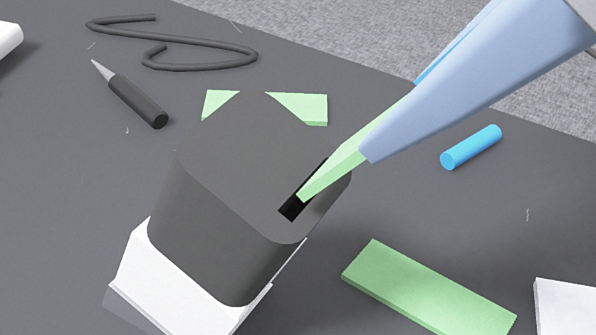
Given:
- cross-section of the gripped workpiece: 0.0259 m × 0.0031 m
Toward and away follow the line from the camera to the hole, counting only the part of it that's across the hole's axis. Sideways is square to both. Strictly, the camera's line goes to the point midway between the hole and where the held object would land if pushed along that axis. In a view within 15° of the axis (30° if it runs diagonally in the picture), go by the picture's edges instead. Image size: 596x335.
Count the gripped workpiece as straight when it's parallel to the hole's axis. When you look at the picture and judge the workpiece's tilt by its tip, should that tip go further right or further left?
The tip should go further right.

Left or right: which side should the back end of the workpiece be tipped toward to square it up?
Left

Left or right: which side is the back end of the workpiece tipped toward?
Right

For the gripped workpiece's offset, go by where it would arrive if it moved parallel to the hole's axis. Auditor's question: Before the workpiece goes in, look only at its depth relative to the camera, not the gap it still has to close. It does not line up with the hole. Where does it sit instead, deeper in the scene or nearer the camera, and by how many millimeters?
Deeper in the scene, 2 mm

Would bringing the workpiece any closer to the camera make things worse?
No

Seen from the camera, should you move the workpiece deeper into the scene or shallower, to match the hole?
Shallower
